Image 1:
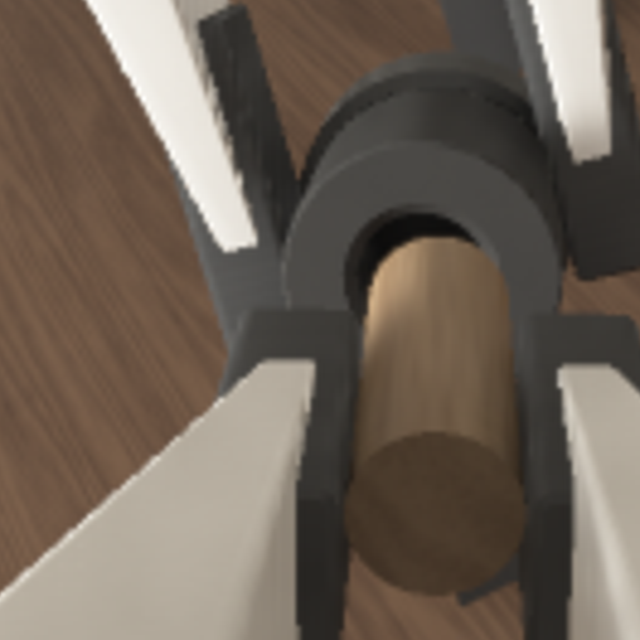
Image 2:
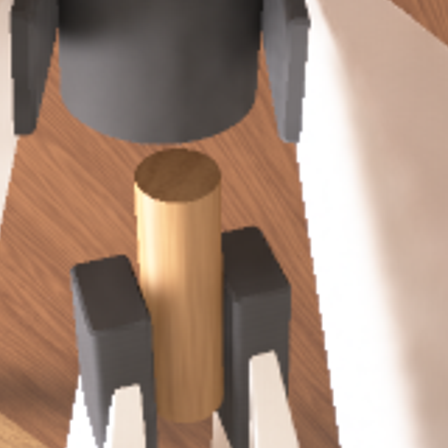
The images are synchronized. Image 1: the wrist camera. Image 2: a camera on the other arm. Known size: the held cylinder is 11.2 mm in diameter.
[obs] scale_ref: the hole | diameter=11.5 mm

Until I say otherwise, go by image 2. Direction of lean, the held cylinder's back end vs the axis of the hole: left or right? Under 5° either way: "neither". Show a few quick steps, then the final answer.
Tip at (177, 174)
30 mm back along its center line: (183, 343)
If it were straight, that would be at (171, 346)
The difference has a component of 12.0 px right
At about 7.09 px/mm, that's 12.0 / 7.09 = 1.7 mm
Its back end leans asin(1.7 / 30) = 3° that way, so its tip points left
Answer: neither
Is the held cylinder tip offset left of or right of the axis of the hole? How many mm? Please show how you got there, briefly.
Tip at (177, 174), hole at (158, 88)
Gap along the axis ≈ 12.2 mm
Pushed straight in, it lands at (180, 95)
Its miss has a component of 22.3 px right
Scale that way ≈ 8.05 px/mm
Offset = 22.3 / 8.05 = 2.8 mm
Answer: right, 2.8 mm
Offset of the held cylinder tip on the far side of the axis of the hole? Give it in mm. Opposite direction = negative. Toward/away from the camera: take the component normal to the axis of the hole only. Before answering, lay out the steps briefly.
Image 2: tip at (177, 174), hole at (158, 88)
Image 1: tip at (438, 303), hole at (421, 280)
Let g be the gap along the axis, d the offset away from image 2's camera, and s the offset to the right in image 2
s ≈ 2.8 mm
In image 2 it looks 11.0 mm out along the axis: 0.84 g - 0.55 d + 0.01 s = 11.0
In image 1 it looks 1.5 mm out along the axis: 0.32 g + 0.83 d - 0.46 s = 1.5
Solving: g = 12.2 mm, d = -1.3 mm
Answer: -1.3
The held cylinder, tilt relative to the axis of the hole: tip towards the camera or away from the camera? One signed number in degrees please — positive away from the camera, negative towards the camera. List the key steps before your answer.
Tip at (177, 174)
30 mm back along its center line: (183, 343)
If it were straight, that would be at (171, 346)
The difference has a component of 3.4 px away from the camera
At about 5.33 px/mm, that's 3.4 / 5.33 = 0.6 mm
Its back end leans asin(0.6 / 30) = 1° that way, so its tip points towards the camera
Answer: -1
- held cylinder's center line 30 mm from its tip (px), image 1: (436, 453)
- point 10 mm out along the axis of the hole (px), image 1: (412, 318)
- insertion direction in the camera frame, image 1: [0.08, -0.40, 0.91]
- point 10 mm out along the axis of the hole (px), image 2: (156, 153)
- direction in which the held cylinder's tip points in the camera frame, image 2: [-0.04, -0.88, -0.47]
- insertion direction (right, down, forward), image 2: [0.01, -0.89, -0.46]
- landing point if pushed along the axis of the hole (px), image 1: (448, 257)
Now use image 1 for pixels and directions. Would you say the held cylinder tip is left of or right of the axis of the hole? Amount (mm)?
right, 1.8 mm
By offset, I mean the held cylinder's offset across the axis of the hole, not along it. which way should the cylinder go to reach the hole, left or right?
left
